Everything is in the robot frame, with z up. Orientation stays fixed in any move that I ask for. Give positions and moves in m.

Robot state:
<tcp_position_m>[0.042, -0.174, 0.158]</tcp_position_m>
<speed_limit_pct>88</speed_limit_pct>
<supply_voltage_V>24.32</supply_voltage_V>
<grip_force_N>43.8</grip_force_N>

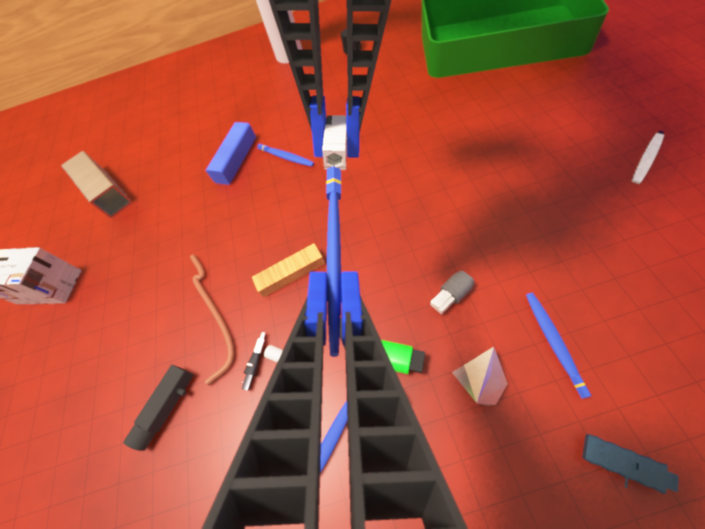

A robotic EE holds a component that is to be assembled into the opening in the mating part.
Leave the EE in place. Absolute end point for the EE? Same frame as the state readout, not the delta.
[0.042, -0.174, 0.158]
